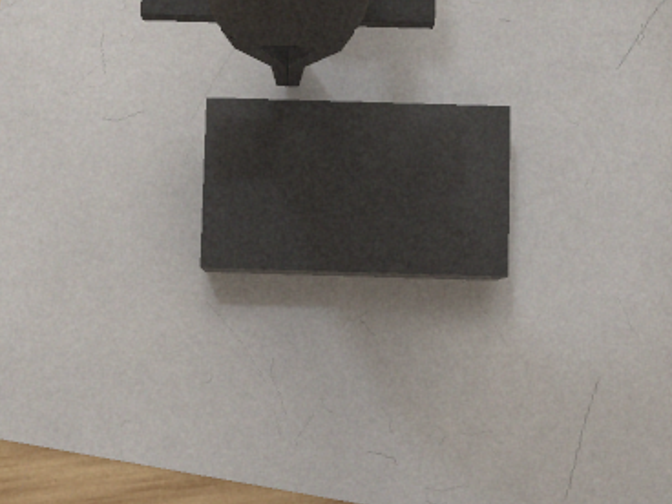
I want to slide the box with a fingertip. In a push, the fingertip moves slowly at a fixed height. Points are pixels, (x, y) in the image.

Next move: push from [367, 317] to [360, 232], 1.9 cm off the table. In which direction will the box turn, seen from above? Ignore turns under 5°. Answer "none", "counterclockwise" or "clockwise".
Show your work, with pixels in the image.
In the image, it goes mostly up.
The center of mass is at [354, 190].
The push's line passes through the center of mass.
Pushing up, through the center of mass, slides it with almost no turn.
Answer: none
